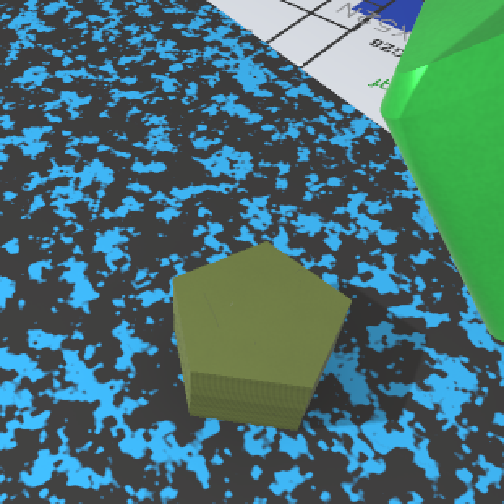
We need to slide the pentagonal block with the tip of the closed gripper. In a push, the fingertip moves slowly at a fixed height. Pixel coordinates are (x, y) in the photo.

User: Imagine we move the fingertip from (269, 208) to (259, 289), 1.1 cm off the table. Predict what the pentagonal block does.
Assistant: It slides along with almost no turn.
